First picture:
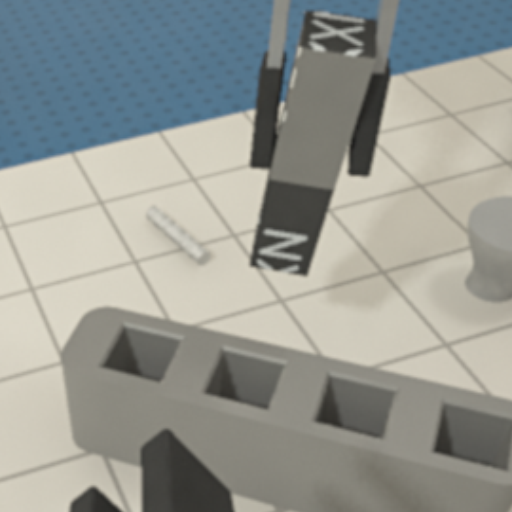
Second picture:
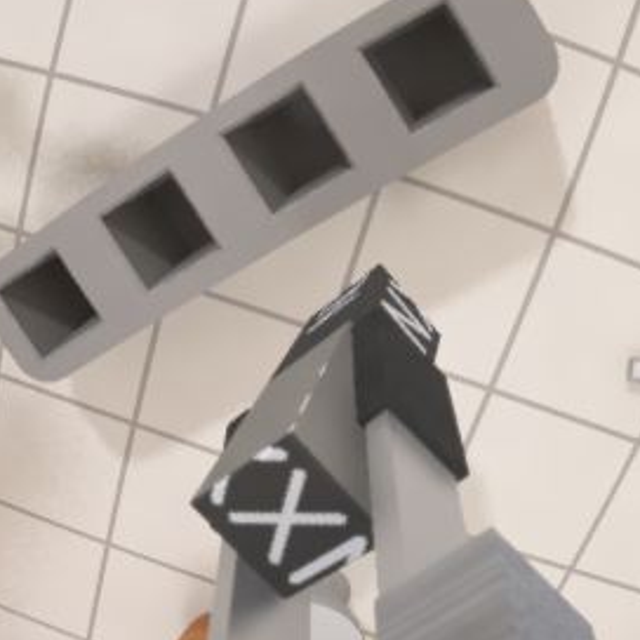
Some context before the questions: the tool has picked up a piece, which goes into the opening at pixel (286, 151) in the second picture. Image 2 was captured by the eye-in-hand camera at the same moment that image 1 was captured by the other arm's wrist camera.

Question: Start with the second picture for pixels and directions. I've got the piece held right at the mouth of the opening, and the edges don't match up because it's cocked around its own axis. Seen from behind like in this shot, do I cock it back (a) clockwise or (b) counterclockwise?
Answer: a
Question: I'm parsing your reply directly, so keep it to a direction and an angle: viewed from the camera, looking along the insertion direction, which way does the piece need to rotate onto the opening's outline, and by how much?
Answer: clockwise 9.7°
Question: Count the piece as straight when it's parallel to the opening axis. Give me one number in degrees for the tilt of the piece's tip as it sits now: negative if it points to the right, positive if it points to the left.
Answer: -5.1°
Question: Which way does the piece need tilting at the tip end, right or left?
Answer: Left
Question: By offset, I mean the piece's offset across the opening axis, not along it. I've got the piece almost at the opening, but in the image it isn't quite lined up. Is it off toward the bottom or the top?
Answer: bottom
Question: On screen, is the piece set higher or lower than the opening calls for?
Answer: lower
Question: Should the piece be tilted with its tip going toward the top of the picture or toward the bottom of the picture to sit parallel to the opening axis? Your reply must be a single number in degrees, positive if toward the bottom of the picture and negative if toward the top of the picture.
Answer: 2.6
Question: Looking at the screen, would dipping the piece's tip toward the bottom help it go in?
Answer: Yes
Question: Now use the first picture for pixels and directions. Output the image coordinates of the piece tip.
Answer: (280, 253)
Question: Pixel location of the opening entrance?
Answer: (245, 376)
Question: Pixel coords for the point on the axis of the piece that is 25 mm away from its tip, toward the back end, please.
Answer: (298, 186)
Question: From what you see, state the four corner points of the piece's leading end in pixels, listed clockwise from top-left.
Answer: (256, 232), (309, 241), (305, 276), (250, 266)
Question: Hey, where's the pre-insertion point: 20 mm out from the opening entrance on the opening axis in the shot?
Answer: (250, 329)
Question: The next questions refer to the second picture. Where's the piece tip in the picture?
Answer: (375, 325)
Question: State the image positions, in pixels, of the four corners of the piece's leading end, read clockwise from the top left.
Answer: (315, 317), (380, 266), (437, 333), (370, 380)
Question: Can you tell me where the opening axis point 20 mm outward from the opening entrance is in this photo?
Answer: (268, 164)
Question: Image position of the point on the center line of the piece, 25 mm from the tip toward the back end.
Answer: (352, 377)
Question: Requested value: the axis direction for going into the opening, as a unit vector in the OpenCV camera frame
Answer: [0.15, -0.38, 0.91]
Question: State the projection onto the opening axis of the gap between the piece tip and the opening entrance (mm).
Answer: 19
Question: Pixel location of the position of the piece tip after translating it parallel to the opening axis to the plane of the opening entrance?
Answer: (381, 297)
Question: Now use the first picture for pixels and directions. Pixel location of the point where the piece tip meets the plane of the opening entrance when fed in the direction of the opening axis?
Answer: (273, 300)
